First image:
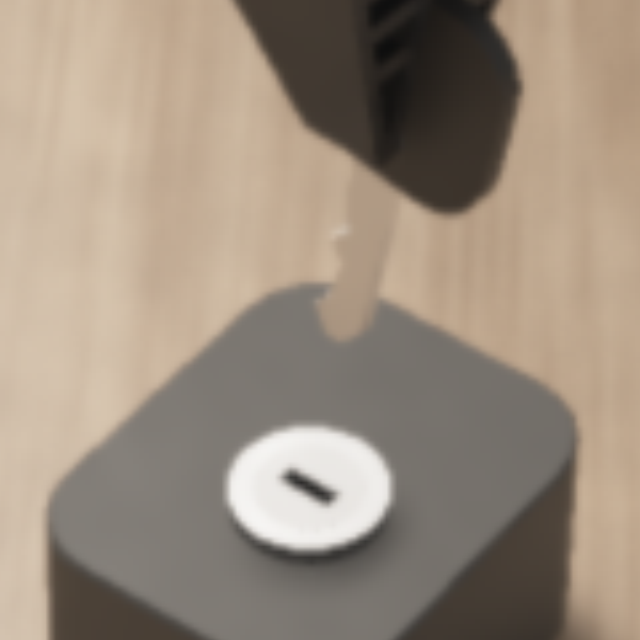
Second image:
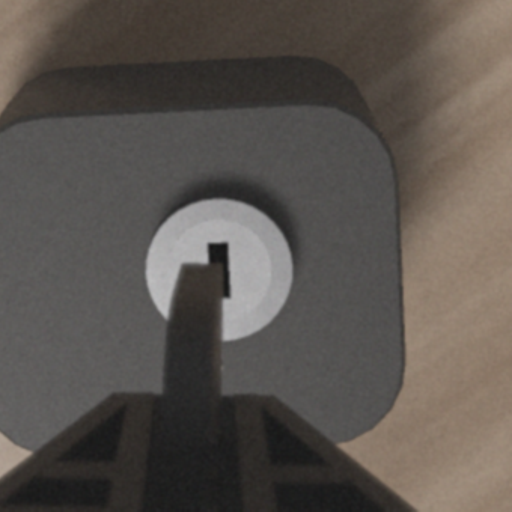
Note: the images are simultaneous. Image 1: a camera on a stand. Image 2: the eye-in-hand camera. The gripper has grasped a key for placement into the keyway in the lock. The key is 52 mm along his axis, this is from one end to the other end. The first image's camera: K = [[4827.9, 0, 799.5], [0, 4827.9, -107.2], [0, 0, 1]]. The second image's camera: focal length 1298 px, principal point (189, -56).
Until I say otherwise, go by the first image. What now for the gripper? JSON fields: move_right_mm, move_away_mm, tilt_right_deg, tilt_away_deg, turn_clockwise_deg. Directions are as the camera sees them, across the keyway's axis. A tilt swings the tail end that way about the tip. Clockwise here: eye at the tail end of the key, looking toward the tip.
{"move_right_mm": -2.6, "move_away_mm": 1.3, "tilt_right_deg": -8, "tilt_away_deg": 4, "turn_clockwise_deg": -4}
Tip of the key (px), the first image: (337, 332)
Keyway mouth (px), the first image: (309, 487)
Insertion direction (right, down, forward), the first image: [-0.08, 0.77, 0.64]
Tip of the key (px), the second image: (213, 331)
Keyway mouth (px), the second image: (219, 270)
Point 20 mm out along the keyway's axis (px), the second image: (220, 339)
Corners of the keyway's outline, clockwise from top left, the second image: (206, 242), (228, 241), (231, 298), (210, 299)
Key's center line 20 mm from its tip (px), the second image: (205, 391)
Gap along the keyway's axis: 25 mm
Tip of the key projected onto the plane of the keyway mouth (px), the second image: (213, 247)
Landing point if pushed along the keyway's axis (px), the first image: (333, 496)
